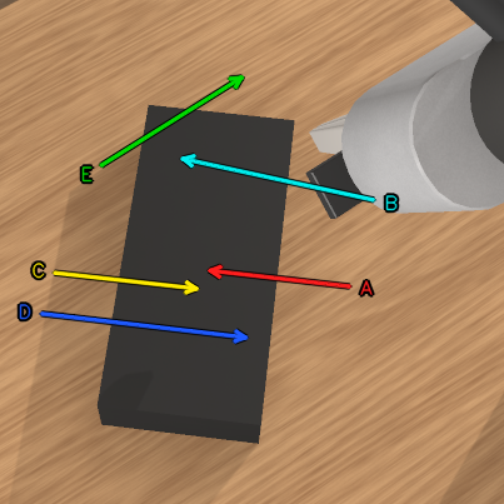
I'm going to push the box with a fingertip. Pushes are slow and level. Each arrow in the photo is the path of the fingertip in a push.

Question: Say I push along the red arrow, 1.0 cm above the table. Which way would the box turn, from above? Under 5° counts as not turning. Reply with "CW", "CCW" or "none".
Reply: none
